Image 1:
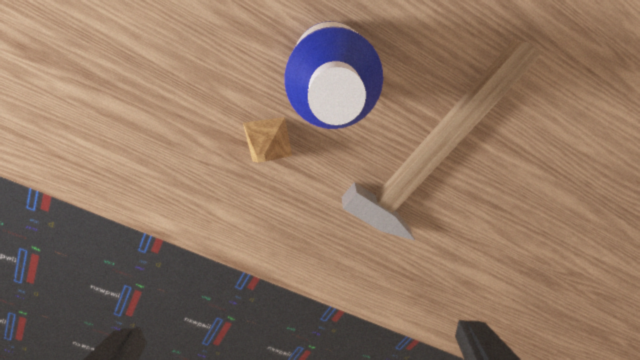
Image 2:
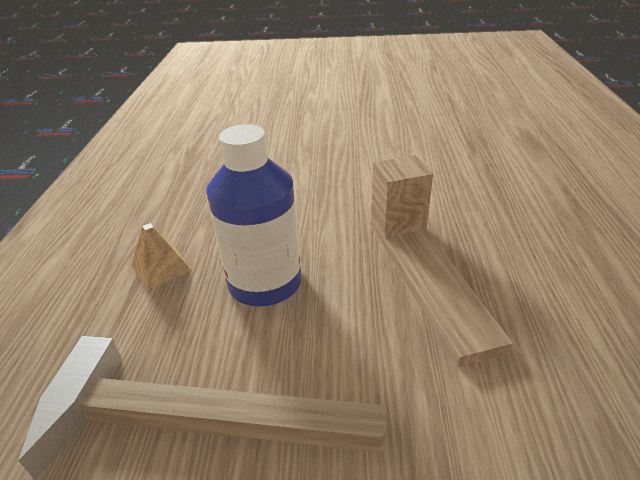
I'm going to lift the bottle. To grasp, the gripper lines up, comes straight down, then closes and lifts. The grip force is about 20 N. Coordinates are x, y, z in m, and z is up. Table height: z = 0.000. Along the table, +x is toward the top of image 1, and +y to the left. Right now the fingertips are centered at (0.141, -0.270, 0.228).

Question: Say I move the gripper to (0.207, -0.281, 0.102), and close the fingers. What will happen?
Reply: The fingers miss it, and close on air.

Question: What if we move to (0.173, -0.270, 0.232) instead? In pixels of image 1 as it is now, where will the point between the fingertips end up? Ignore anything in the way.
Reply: (293, 239)

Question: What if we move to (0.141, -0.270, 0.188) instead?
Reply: (305, 234)
